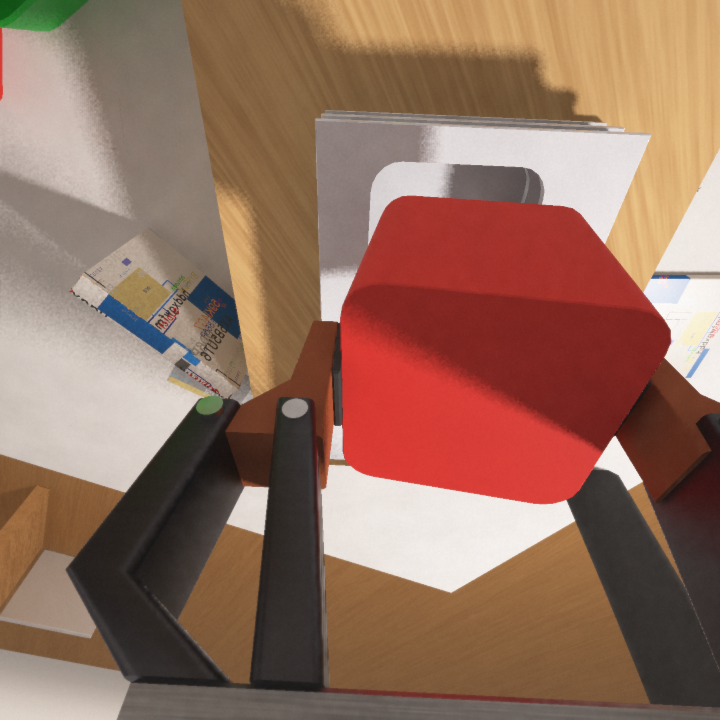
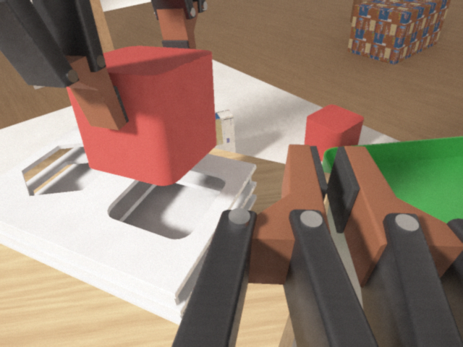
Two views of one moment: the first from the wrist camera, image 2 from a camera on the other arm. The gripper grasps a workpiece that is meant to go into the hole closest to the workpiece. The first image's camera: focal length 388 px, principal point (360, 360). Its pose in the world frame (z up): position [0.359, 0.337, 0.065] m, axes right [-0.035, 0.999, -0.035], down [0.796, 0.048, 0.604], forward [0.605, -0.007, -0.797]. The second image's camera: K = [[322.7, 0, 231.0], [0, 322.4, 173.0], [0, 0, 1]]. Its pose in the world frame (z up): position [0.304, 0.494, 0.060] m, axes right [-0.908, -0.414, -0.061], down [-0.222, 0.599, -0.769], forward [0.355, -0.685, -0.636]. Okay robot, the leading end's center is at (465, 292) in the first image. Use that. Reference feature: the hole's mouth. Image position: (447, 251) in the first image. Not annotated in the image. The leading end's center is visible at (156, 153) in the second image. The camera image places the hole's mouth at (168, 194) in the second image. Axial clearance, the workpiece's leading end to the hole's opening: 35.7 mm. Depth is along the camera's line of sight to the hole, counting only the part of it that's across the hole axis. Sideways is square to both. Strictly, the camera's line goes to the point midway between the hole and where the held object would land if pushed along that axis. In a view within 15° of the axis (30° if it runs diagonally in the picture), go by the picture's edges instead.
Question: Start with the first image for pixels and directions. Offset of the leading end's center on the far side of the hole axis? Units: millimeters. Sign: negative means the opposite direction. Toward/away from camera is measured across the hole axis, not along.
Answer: 1
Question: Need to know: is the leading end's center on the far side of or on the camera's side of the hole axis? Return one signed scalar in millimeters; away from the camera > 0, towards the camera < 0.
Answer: 1
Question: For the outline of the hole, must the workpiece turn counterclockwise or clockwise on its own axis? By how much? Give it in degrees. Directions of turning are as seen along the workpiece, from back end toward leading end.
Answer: 0.9 degrees clockwise
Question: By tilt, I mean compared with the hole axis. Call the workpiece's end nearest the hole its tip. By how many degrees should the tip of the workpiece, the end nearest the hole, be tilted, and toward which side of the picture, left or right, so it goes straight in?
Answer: 8.2° to the left
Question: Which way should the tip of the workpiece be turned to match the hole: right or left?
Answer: Left
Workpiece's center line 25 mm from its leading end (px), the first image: (467, 334)
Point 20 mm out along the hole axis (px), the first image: (454, 272)
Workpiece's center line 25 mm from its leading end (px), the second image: (150, 114)
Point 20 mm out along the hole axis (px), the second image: (162, 172)
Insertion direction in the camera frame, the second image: [0.06, 0.77, 0.64]
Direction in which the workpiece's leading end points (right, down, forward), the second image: [0.02, 0.86, 0.52]
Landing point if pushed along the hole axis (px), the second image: (167, 195)
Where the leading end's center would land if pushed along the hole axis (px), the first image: (449, 252)
